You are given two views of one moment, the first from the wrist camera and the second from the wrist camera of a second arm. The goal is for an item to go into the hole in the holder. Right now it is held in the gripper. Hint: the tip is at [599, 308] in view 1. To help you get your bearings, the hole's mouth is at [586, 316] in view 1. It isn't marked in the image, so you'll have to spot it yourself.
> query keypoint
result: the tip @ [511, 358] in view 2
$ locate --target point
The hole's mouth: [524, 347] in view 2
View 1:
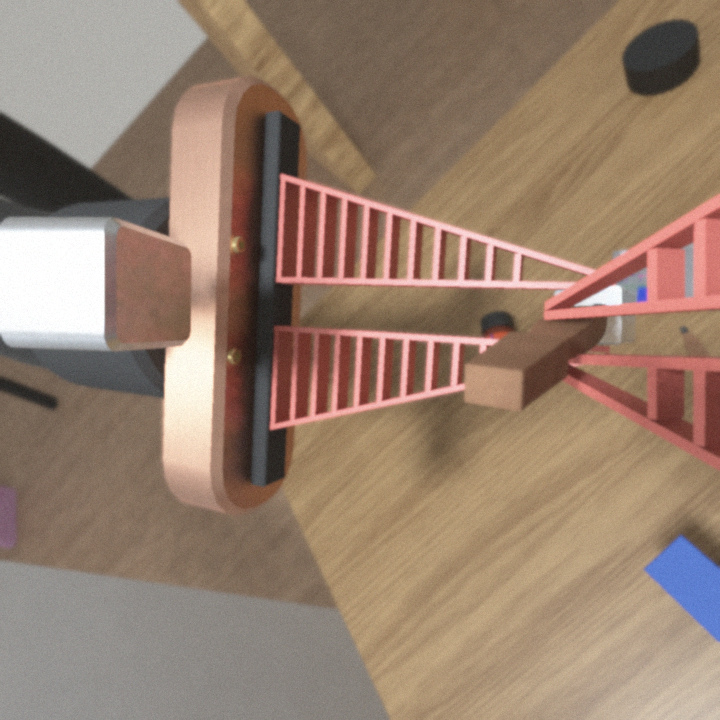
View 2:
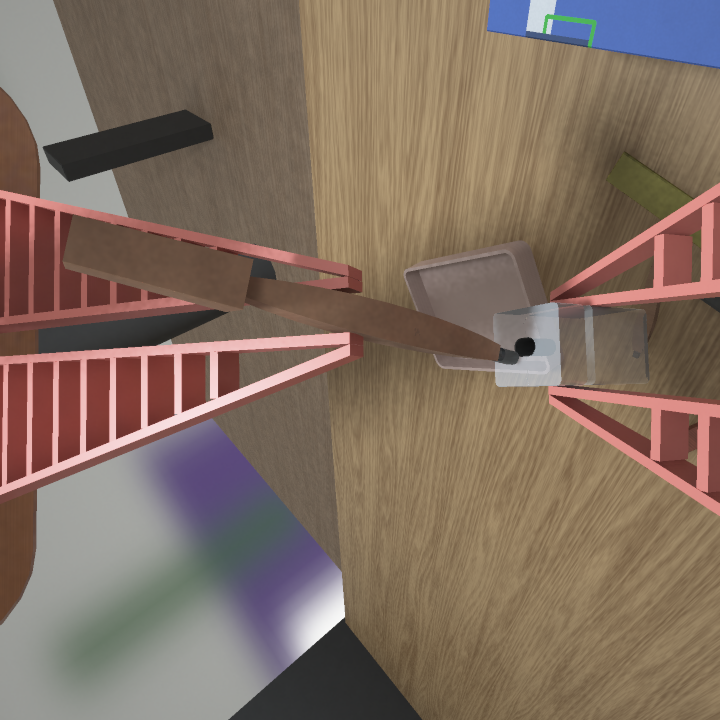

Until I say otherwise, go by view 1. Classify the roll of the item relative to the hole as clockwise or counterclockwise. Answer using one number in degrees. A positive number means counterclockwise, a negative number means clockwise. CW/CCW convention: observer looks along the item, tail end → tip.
-6
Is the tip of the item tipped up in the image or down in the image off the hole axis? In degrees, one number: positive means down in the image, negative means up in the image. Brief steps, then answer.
Tip at [599, 308]
50 mm back along its center line: [535, 355]
If it were straight, that would be at [536, 296]
The difference has a component of 59.3 px down in the image
At about 6.4 px/mm, that's 59.3 / 6.4 = 9.3 mm
Its tail end leans asin(9.3 / 50) = 11° that way, so its tip points up in the image
Answer: -11
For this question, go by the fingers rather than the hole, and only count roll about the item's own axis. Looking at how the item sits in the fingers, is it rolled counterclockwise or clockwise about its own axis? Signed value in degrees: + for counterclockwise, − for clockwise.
-6
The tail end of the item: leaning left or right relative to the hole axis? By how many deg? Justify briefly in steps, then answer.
Tip at [599, 308]
50 mm back along its center line: [535, 355]
If it were straight, that would be at [536, 296]
The difference has a component of 1.1 px left
At about 6.45 px/mm, that's 1.1 / 6.45 = 0.2 mm
Its tail end leans asin(0.2 / 50) = 0° that way
Answer: 0 degrees
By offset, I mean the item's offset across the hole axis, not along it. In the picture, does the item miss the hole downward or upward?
It misses upward in the picture.
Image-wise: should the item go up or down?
Down
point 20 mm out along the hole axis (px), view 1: [565, 313]
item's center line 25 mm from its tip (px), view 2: [390, 326]
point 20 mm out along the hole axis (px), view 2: [427, 344]
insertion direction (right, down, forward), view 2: [0.88, 0.01, 0.47]
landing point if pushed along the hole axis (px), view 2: [512, 358]
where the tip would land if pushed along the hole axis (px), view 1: [600, 308]
